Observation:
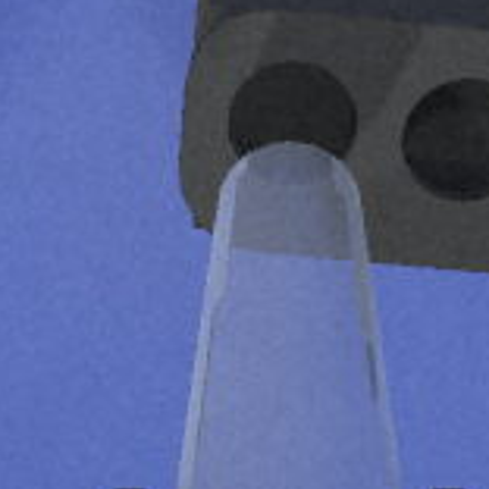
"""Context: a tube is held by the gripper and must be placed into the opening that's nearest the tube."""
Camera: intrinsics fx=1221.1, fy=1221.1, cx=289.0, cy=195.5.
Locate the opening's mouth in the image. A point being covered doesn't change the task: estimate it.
(292, 124)
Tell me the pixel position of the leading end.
(289, 207)
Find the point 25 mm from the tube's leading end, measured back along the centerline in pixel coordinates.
(289, 266)
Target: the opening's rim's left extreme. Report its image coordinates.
(227, 124)
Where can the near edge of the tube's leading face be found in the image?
(289, 146)
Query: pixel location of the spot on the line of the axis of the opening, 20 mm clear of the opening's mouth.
(292, 158)
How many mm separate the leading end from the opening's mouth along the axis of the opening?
31.2 mm
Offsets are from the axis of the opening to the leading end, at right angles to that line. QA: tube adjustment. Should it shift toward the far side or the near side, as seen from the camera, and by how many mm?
Near side, 5.2 mm
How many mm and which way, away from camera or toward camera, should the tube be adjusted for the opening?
5.2 mm toward the camera.
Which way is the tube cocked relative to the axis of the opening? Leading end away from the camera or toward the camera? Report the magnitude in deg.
0.0°
